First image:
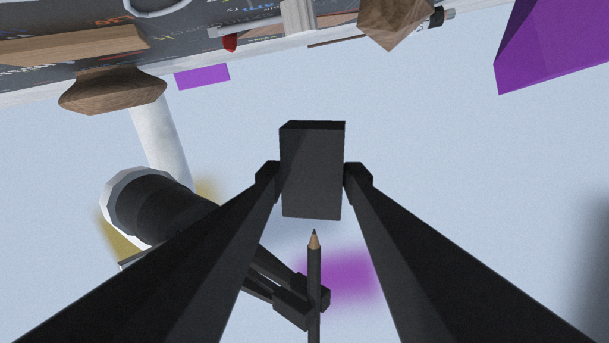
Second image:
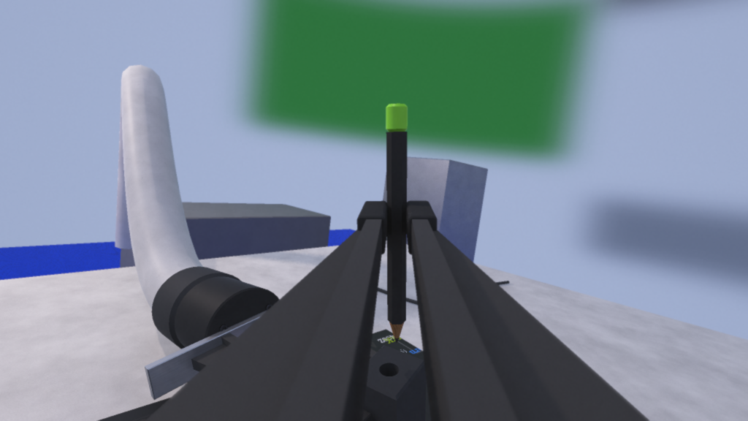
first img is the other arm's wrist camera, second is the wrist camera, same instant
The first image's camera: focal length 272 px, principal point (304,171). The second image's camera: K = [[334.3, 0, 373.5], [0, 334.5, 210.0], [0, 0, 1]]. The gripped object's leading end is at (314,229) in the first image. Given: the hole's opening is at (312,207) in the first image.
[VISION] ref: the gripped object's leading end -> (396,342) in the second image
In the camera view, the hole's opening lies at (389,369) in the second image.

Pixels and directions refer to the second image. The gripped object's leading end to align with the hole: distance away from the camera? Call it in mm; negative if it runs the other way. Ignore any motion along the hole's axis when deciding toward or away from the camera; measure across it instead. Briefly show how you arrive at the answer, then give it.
The second image: leading end at (396,342), hole at (389,369)
The first image: leading end at (314,229), hole at (312,207)
Let g be the gap along the axis, d the offset away from the second image's camera, and s the offset to the right in the second image
s ≈ 3.3 mm
In the second image it looks 10.6 mm out along the axis: 0.79 g + 0.62 d - 0.01 s = 10.6
In the first image it looks 1.2 mm across the axis (right is positive): 0.78 d + 0.62 s = 1.2
Solving: g = 14.3 mm, d = -1.1 mm
Answer: 1.1
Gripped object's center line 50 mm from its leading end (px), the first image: (313,301)
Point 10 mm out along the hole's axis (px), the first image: (312,225)
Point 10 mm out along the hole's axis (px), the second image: (388,349)
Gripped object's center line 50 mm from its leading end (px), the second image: (396,229)
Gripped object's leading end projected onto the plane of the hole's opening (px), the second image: (396,371)
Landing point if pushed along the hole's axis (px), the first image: (314,204)

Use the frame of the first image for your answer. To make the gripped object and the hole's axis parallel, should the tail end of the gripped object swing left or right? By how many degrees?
0 degrees

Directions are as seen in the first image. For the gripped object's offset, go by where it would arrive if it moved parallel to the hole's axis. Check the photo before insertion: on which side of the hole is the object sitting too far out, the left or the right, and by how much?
The right, 1.2 mm

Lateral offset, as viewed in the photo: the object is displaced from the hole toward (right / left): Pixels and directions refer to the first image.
Right
